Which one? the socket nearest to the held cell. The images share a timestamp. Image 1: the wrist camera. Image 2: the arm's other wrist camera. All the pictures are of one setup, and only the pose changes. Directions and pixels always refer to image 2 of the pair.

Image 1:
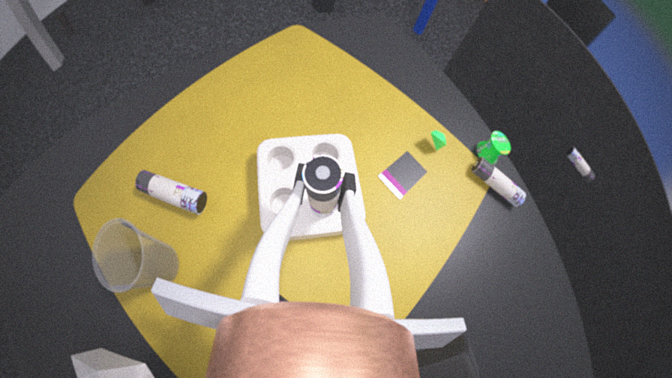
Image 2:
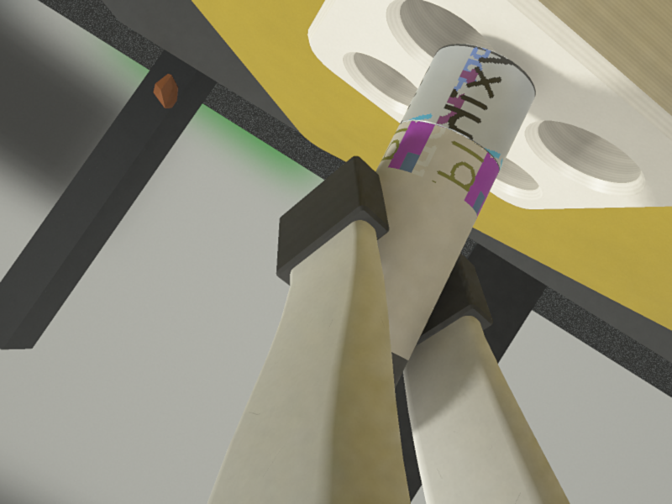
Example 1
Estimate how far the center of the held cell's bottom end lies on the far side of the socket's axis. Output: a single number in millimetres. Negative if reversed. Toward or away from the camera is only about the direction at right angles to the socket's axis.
-5
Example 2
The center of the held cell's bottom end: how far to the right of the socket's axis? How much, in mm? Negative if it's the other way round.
+9
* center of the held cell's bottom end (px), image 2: [484, 75]
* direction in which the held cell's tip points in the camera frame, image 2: [0.45, -0.89, 0.11]

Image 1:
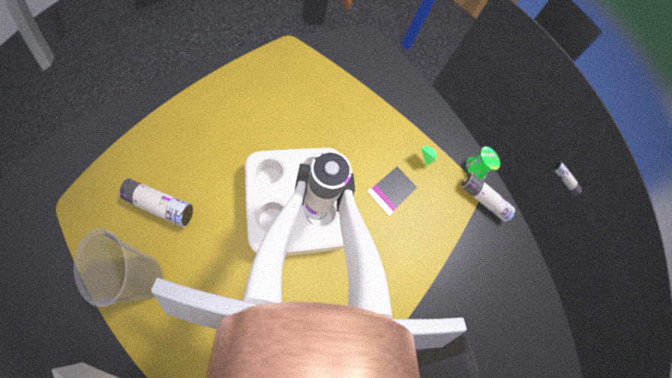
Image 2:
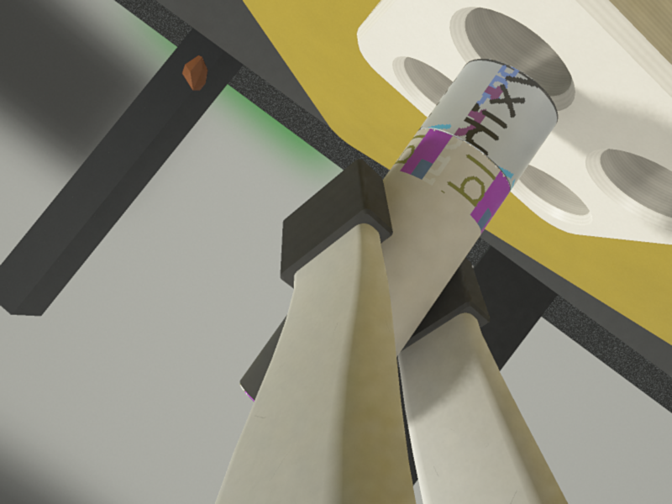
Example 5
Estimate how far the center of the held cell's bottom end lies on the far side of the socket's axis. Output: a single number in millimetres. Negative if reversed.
+3
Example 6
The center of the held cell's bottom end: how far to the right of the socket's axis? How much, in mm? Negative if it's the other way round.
+3
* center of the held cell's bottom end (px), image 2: [510, 94]
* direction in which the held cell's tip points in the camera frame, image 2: [0.58, -0.81, 0.10]

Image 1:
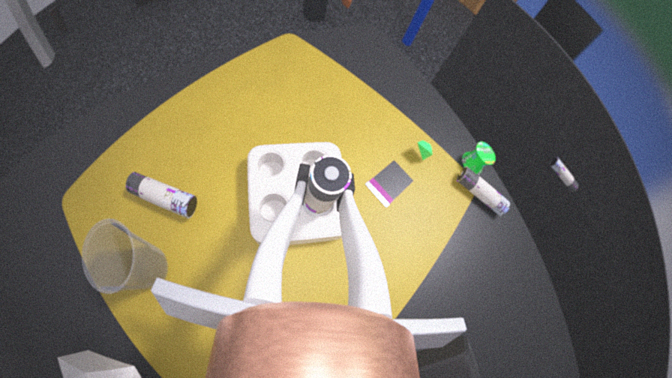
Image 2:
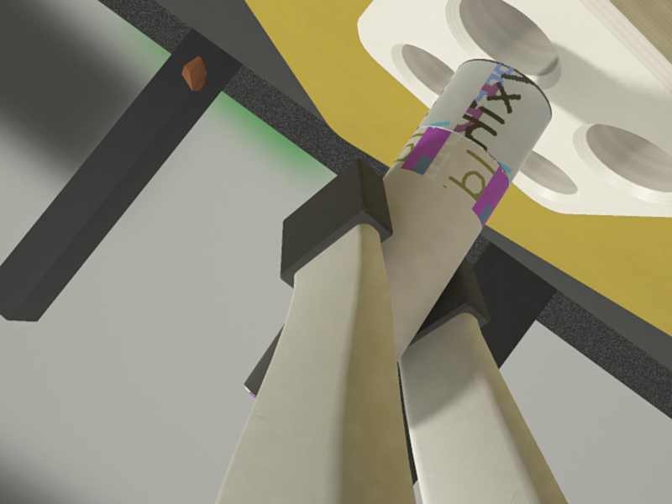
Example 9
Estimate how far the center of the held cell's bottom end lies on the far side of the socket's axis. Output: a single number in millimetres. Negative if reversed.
-3
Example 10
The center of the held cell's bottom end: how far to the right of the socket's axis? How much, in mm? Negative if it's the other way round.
+6
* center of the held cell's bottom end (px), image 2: [503, 94]
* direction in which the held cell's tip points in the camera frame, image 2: [0.55, -0.82, 0.16]
